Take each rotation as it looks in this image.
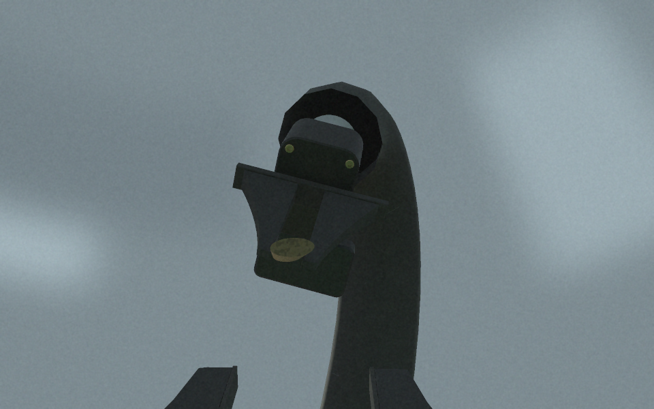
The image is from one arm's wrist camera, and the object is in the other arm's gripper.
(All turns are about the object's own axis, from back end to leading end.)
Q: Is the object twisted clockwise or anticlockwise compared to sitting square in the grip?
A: Anticlockwise

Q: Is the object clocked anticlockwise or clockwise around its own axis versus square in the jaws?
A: Anticlockwise

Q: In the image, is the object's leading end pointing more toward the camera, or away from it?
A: Toward
